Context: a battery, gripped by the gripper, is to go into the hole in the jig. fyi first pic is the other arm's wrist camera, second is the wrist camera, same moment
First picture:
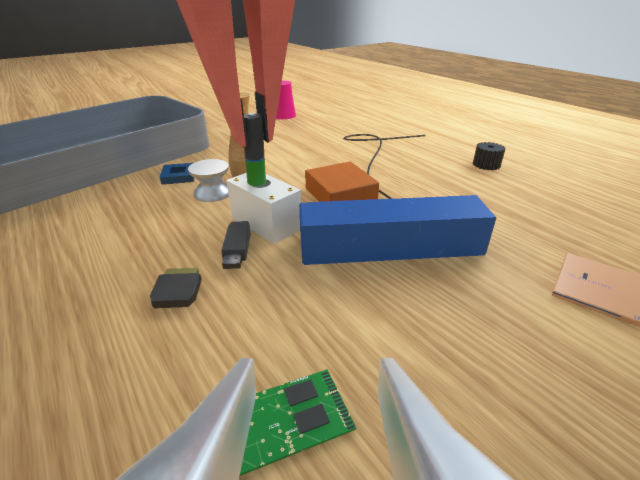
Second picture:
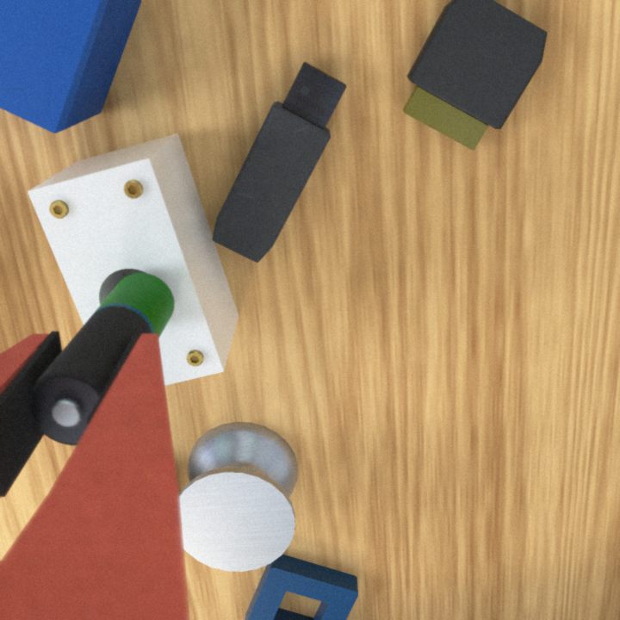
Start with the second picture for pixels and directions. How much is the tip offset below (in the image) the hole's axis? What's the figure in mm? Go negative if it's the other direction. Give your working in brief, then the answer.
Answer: Tip at [144, 301], hole at [132, 300]
Gap along the axis ≈ 1.7 mm
Pushed straight in, it lands at [146, 298]
Its miss has a component of 1.7 px up in the image
Scale that way ≈ 3.97 px/mm
Offset = 1.7 / 3.97 = 0.4 mm
Final answer: -0.4
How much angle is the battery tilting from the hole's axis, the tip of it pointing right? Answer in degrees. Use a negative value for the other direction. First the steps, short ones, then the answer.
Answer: Tip at [144, 301]
50 mm back along its center line: [68, 410]
If it were straight, that would be at [77, 411]
The difference has a component of 8.7 px left
At about 5.89 px/mm, that's 8.7 / 5.89 = 1.5 mm
Its back end leans asin(1.5 / 50) = 2° that way, so its tip points right
Final answer: +2
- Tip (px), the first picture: [256, 182]
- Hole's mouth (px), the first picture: [260, 183]
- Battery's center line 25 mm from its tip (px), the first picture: [254, 150]
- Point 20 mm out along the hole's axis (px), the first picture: [258, 158]
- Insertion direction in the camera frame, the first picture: [0.00, 0.83, 0.56]
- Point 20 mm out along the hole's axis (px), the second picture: [109, 335]
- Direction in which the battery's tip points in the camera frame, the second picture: [0.04, -0.38, 0.92]
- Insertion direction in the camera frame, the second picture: [0.01, -0.38, 0.92]
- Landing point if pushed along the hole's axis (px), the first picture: [256, 184]
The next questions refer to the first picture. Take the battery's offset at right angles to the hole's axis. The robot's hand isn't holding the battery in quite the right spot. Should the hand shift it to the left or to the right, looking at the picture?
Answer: It should shift it to the right.
